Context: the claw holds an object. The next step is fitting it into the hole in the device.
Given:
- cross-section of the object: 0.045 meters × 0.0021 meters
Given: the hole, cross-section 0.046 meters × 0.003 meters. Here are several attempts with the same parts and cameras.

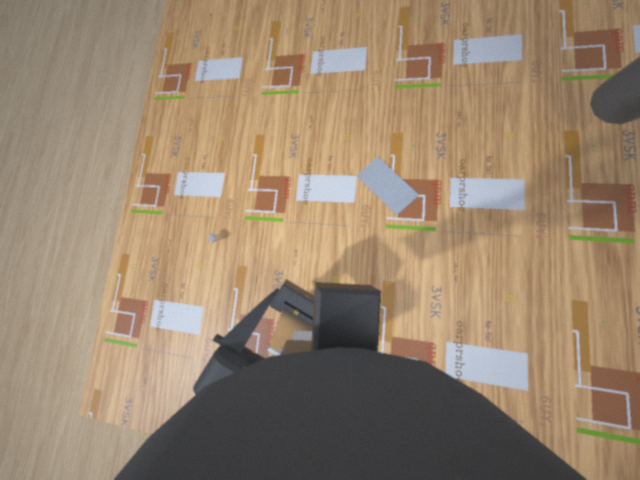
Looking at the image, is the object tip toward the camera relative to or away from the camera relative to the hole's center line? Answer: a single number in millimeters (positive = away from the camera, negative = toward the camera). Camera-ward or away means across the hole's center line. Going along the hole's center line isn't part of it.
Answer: 0
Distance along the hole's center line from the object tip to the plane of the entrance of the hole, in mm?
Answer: Unclear at this size: about 16 to 43 mm. A closer look would help.

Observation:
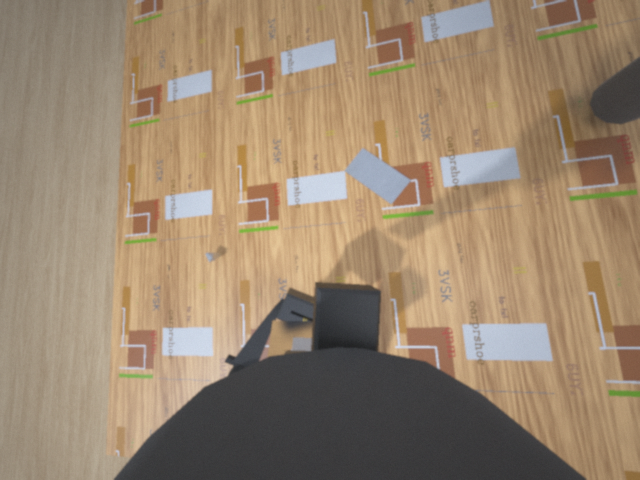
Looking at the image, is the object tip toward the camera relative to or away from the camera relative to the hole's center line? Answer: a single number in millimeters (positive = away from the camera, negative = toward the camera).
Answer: -4
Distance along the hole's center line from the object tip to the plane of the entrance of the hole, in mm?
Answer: Unclear at this size: about 10 to 36 mm. A closer look would help.

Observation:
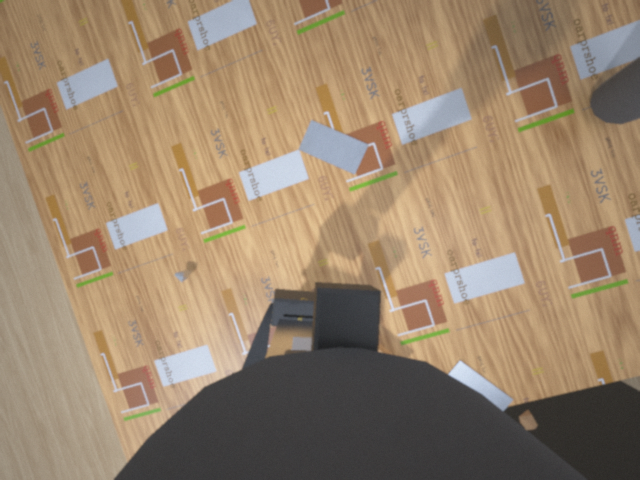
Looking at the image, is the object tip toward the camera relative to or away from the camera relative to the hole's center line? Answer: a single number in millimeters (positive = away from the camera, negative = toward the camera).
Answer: -2
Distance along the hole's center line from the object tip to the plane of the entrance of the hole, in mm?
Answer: Unclear at this size: about 4 to 29 mm. A closer look would help.
